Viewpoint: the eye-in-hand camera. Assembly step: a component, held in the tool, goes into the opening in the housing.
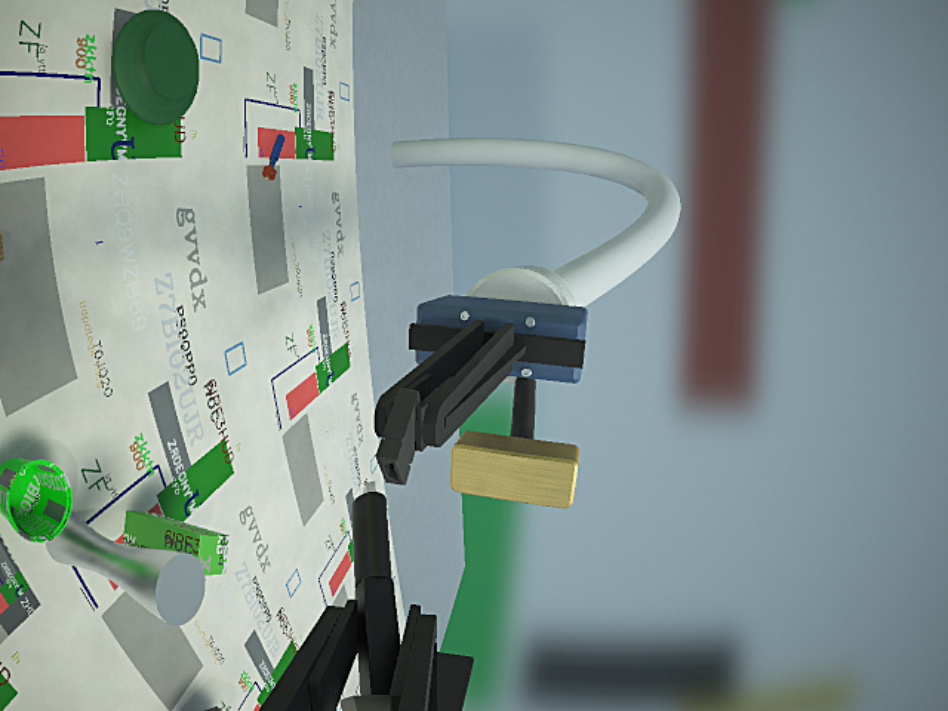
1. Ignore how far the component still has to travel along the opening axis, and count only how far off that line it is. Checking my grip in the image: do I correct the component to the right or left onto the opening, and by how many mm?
Right, 4 mm

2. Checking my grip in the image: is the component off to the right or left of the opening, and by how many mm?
Left, 4 mm

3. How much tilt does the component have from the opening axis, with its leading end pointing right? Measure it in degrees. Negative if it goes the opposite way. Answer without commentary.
-18

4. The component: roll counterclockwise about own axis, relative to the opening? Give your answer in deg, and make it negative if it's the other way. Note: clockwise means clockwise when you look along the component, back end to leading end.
-26

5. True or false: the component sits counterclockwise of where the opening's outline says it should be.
False.

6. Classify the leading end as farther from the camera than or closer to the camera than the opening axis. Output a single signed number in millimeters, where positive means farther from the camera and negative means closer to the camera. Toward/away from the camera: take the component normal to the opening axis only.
+2

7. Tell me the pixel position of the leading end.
(368, 487)

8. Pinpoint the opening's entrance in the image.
(390, 472)

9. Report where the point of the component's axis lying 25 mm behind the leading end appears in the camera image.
(373, 580)

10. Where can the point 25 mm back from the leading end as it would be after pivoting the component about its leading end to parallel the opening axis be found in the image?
(339, 577)

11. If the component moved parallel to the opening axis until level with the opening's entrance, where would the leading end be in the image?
(374, 469)
